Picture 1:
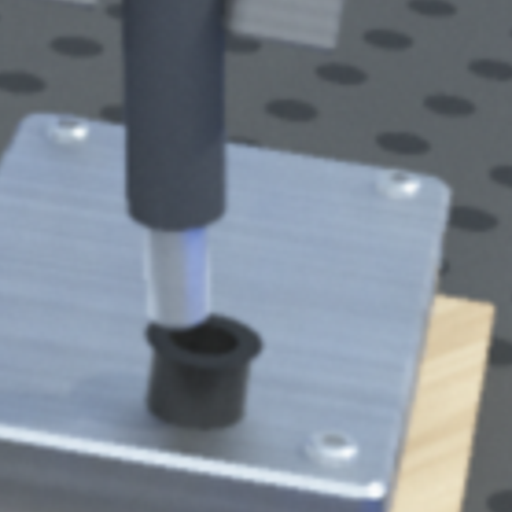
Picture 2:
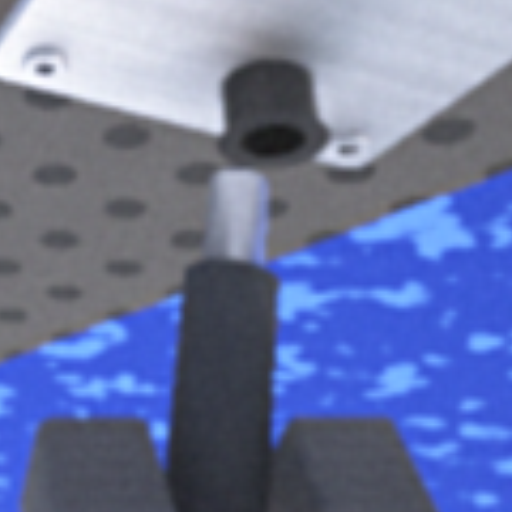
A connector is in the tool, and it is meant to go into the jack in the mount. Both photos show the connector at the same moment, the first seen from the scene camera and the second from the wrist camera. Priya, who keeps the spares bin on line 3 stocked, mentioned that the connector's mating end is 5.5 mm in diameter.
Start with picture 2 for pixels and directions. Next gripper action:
Swing the connector's back end 8° right, pivoting on its tip. Move the connector 3.5 mm right and 1.1 mm towards the camera. Then guide it straight in.

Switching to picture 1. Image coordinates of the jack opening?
(204, 339)

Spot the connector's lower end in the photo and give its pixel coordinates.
(178, 318)

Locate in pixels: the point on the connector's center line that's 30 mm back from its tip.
(172, 8)

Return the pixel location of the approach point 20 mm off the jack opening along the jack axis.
(230, 134)

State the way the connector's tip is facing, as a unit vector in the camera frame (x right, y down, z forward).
[-0.01, 0.92, 0.40]

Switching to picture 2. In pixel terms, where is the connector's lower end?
(239, 176)

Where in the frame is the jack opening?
(273, 141)

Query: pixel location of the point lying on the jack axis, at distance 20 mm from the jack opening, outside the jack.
(295, 333)

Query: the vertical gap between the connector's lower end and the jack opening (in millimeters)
3.1 mm

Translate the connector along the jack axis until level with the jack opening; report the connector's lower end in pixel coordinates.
(236, 150)

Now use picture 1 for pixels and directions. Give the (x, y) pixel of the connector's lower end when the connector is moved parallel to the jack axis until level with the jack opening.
(174, 349)

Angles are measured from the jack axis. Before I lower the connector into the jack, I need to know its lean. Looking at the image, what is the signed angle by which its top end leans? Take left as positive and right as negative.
7°
